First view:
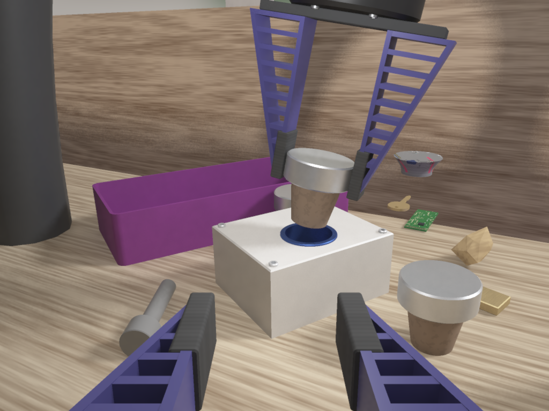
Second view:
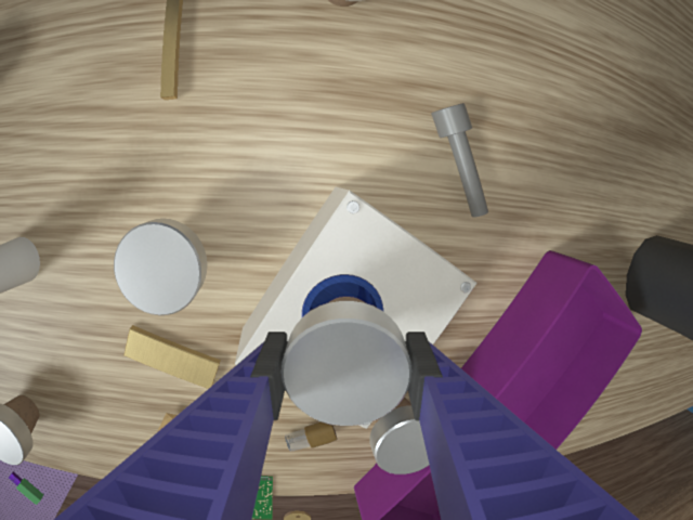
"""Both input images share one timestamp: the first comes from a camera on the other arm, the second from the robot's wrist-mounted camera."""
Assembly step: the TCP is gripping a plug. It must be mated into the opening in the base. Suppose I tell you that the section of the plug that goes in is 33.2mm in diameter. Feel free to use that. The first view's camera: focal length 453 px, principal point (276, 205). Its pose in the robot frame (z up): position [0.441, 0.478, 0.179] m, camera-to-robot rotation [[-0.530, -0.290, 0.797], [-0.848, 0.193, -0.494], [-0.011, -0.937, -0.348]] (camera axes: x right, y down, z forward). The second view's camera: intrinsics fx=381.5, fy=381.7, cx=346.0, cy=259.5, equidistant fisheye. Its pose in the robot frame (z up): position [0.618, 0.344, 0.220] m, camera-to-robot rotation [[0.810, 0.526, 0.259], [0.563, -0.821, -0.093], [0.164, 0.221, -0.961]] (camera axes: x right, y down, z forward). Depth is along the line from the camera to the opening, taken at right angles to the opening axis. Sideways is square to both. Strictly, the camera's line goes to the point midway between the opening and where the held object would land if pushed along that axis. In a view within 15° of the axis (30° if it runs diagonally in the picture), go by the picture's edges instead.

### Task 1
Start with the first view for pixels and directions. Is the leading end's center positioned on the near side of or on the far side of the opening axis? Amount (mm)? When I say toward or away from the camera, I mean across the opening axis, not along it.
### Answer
0 mm

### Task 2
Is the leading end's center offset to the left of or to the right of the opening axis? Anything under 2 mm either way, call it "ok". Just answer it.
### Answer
ok
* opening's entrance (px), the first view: (308, 232)
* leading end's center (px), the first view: (308, 220)
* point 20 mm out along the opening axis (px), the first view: (309, 206)
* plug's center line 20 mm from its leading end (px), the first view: (314, 194)
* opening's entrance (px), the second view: (343, 315)
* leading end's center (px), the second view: (346, 322)
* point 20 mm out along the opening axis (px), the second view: (350, 331)
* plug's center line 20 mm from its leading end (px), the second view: (346, 343)
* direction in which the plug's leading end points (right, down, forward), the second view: [0.00, -0.28, 0.96]
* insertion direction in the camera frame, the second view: [-0.16, -0.22, 0.96]
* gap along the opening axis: 9 mm
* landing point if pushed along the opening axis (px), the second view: (343, 315)
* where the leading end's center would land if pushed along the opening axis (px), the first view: (308, 232)

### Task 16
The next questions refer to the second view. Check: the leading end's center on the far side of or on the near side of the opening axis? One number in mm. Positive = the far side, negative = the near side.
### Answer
0

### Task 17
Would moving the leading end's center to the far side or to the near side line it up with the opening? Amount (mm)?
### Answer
0 mm

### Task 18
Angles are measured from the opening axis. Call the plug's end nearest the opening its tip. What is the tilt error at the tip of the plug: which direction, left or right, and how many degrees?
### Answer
Right, 10.1°

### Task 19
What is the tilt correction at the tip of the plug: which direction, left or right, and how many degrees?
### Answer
Left, 10.1°
